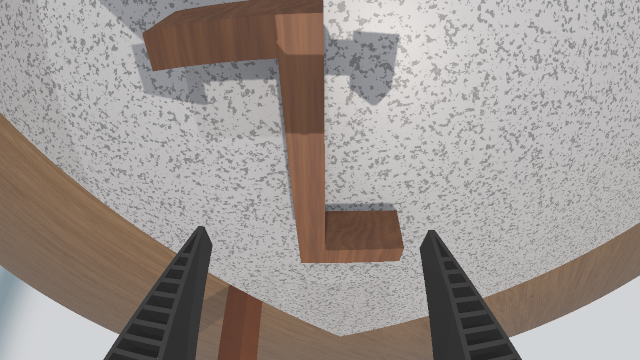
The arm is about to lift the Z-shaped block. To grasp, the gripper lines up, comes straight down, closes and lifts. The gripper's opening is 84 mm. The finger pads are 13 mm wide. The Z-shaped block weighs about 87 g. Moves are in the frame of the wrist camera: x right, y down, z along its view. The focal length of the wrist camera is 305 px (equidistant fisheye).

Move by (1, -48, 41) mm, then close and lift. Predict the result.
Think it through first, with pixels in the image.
Open fingertips: (238, 128) and (400, 131)
Their height above the table: 10 mm
Way in: clear.
The fingers overlap it by 22 mm from their tips.
Width at the pads: 16 mm
Once gripped, the pads press on it head-on.
Weight: about 87 g
Center of mass: (308, 159), 15 mm horizontally from the middle of where it's gripped
The pads can hold that.
Answer: It's held firmly, and lifts cleanly.

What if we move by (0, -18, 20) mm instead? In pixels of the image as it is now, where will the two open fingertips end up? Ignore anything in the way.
(223, 188) and (410, 191)
